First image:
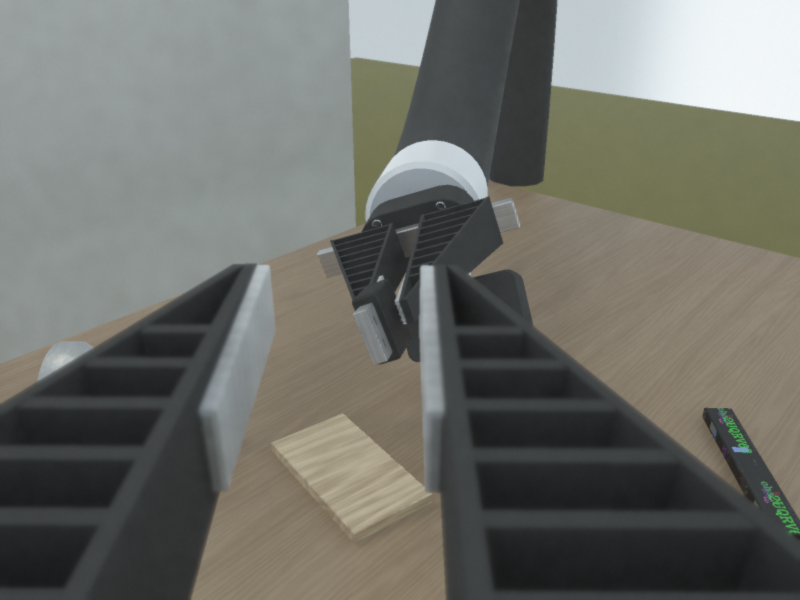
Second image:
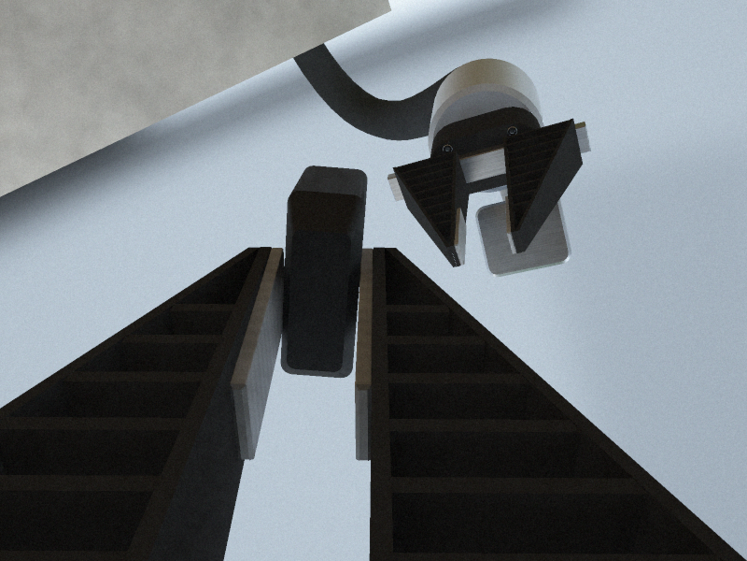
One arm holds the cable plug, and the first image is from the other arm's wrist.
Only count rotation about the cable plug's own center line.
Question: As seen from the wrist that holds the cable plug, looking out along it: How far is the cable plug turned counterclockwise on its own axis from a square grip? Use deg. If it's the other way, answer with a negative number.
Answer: -4.5
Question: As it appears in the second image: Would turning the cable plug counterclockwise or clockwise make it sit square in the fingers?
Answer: counterclockwise
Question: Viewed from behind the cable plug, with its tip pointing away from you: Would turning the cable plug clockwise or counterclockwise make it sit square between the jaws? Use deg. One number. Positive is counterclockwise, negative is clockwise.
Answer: 4.5
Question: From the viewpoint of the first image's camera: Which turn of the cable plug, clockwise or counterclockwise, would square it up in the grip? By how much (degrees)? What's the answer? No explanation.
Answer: clockwise, 4.5 degrees
